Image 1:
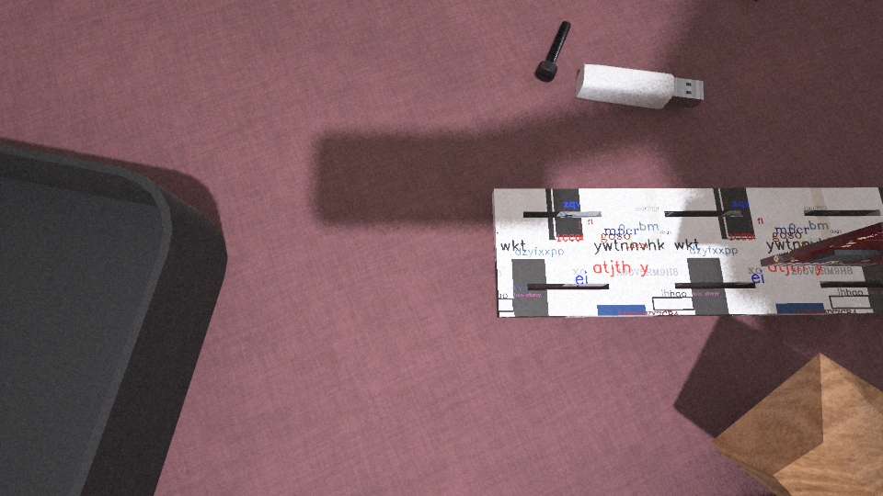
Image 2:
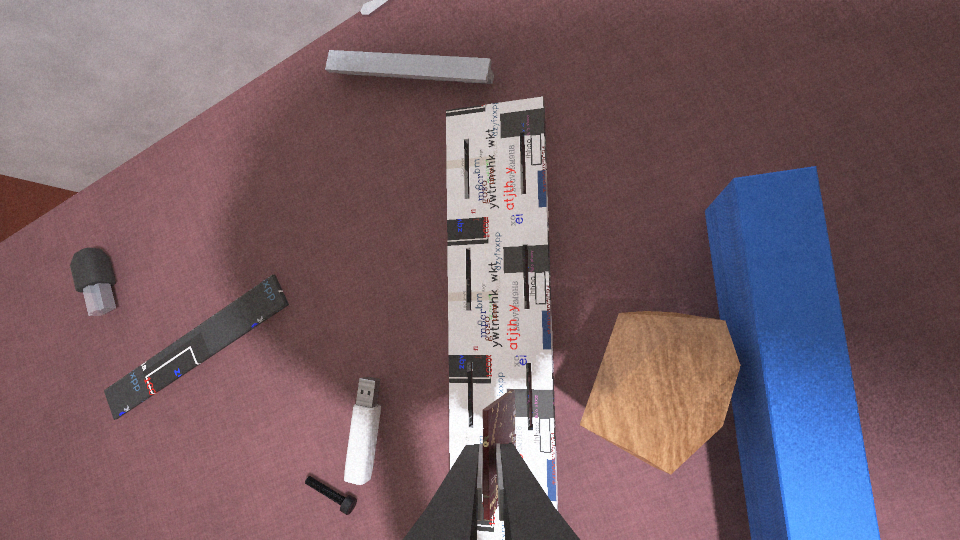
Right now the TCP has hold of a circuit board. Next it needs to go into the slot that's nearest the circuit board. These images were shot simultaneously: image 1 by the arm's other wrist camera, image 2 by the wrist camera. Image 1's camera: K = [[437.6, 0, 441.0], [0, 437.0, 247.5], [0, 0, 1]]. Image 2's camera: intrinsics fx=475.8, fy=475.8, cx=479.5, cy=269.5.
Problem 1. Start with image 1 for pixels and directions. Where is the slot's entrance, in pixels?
[715, 285]
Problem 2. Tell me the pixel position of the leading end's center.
[815, 263]
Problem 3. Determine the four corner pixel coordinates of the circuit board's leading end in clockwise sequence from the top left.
[759, 259], [870, 260], [872, 266], [760, 266]
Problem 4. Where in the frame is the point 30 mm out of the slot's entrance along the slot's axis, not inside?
[784, 267]
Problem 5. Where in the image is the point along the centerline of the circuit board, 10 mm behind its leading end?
[855, 253]
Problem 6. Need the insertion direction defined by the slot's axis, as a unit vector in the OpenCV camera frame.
[-0.02, 0.25, 0.97]
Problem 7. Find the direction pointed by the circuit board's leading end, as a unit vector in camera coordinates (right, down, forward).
[-0.02, 0.25, 0.97]
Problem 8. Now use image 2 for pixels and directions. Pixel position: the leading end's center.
[513, 432]
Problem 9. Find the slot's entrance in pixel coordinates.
[529, 396]
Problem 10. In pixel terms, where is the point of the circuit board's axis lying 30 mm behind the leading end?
[490, 458]
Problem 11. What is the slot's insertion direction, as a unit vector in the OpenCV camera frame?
[0.27, 0.09, 0.96]
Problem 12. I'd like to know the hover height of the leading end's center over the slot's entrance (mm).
44 mm
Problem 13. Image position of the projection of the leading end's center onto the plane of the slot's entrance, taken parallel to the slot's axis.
[534, 407]
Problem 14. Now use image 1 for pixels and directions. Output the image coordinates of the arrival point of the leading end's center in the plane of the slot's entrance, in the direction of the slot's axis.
[704, 291]
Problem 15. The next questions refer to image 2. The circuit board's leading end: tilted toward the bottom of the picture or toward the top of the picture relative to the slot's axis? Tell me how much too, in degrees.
0.0°
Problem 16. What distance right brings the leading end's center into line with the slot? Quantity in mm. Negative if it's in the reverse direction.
-2
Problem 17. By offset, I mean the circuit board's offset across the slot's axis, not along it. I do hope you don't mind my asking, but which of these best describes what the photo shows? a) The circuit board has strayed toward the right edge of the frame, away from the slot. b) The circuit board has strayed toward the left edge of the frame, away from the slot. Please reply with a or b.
a
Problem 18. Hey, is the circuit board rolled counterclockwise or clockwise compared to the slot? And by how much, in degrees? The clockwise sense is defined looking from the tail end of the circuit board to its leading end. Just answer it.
Clockwise, 0.5°
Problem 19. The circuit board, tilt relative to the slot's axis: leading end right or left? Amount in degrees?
0.0°
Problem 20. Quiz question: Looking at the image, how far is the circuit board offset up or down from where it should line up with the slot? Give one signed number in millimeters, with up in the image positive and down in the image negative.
-4 mm
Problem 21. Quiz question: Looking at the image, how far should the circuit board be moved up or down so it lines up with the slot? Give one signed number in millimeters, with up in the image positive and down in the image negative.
+4 mm
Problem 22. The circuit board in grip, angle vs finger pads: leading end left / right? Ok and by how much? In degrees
Right, 14.5°
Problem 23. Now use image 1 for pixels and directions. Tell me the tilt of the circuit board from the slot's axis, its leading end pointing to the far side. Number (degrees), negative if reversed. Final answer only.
0.0
